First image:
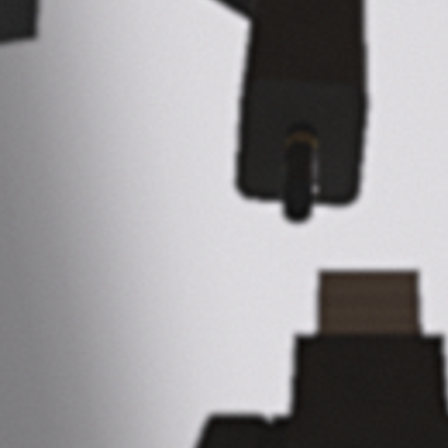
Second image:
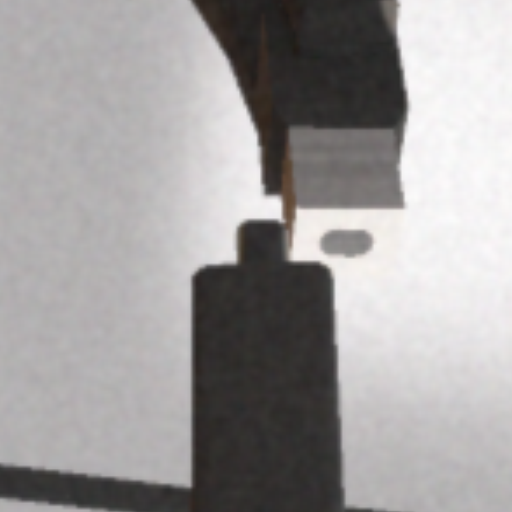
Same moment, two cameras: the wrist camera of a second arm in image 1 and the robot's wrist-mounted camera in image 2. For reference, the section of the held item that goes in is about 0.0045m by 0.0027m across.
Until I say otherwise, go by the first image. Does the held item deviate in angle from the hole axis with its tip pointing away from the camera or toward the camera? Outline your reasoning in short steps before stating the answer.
Tip at (298, 202)
30 mm back along its center line: (305, 53)
If it were straight, that would be at (306, 65)
The difference has a component of 12.7 px toward the camera
At about 9.81 px/mm, that's 12.7 / 9.81 = 1.3 mm
Its tail end leans asin(1.3 / 30) = 2° that way, so its tip points away from the camera
Answer: Away
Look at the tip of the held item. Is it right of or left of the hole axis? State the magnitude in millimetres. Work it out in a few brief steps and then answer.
Tip at (298, 202), hole at (368, 323)
Gap along the axis ≈ 4.9 mm
Pushed straight in, it lands at (296, 228)
Its miss has a component of 74.7 px left
Scale that way ≈ 12.5 px/mm
Offset = 74.7 / 12.5 = 6.0 mm
Answer: Left, 6.0 mm
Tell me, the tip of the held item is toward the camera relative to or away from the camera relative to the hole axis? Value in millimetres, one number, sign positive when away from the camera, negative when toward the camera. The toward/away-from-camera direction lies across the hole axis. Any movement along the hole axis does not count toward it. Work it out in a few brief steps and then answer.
The first image: tip at (298, 202), hole at (368, 323)
The second image: tip at (261, 230), hole at (346, 243)
Let g be the gap along the axis, d the offset away from the first image's camera, and s the offset to the right in the first image
s ≈ -6.0 mm
In the first image it looks 9.9 mm out along the axis: 0.49 g - 0.87 d - 0.03 s = 9.9
In the second image it looks -2.2 mm out along the axis: 0.67 g + 0.13 d + 0.73 s = -2.2
Solving: g = 4.9 mm, d = -8.4 mm
Answer: -8.4
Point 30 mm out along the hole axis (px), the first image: (367, 168)
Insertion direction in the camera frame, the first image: [-0.04, 0.44, -0.90]
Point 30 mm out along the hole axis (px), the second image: (377, 487)
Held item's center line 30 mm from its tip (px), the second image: (267, 484)
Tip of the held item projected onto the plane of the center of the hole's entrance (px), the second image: (258, 194)
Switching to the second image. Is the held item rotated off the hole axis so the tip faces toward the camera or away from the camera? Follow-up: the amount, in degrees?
Away, 1°
